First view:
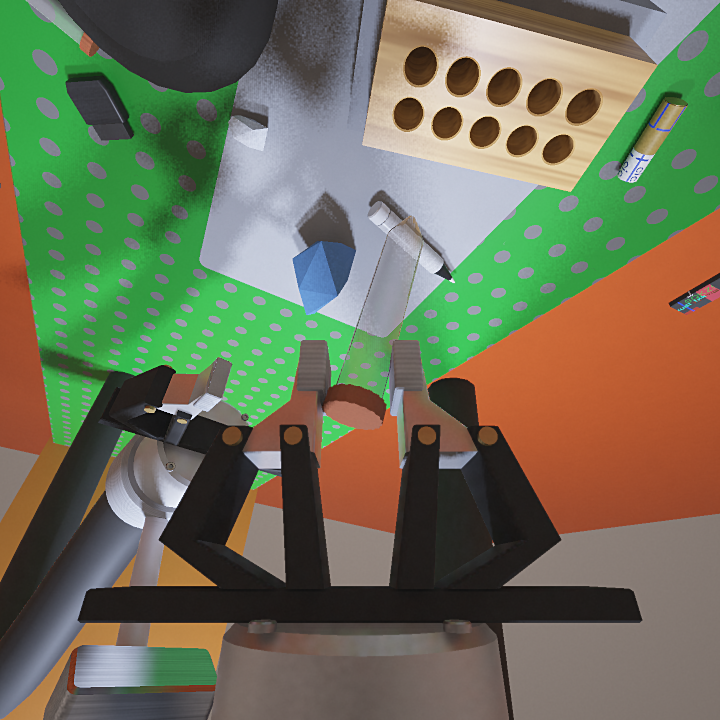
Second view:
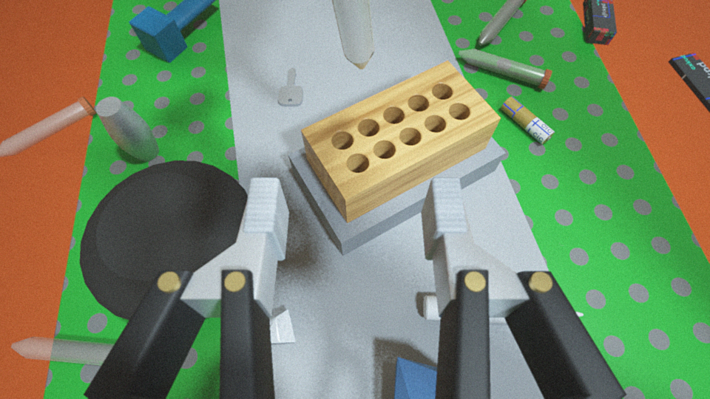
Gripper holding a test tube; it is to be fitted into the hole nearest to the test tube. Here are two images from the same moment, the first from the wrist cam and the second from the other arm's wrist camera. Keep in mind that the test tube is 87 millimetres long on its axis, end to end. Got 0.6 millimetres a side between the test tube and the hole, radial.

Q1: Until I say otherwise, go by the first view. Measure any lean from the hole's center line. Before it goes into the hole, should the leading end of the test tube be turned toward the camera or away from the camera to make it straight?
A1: away
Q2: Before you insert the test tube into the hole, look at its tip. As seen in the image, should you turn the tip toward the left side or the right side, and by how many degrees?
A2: The left side, 11 degrees
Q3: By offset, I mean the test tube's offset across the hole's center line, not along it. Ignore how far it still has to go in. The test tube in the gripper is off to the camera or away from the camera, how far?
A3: Away from the camera, 1.4 mm.
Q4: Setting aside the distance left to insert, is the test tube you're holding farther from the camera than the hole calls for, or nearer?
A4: Farther
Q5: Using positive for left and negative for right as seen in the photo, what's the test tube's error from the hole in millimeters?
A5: -1.8 mm
